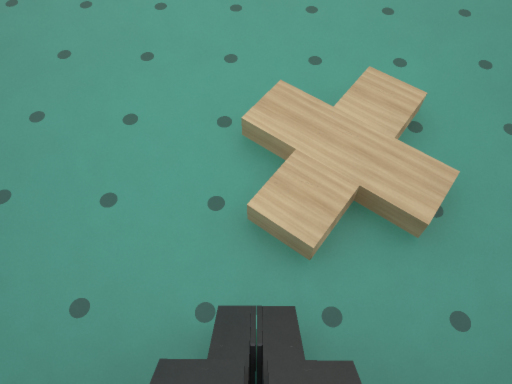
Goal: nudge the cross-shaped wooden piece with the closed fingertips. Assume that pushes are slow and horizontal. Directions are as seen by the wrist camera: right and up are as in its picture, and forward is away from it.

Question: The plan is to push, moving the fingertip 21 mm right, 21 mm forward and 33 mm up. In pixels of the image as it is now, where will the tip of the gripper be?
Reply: (311, 219)

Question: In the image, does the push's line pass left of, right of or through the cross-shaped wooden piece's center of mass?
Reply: Through it

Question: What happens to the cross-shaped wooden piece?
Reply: It slides along with almost no turn.

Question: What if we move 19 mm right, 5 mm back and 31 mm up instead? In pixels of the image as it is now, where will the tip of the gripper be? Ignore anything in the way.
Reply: (318, 233)

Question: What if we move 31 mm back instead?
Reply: (256, 368)
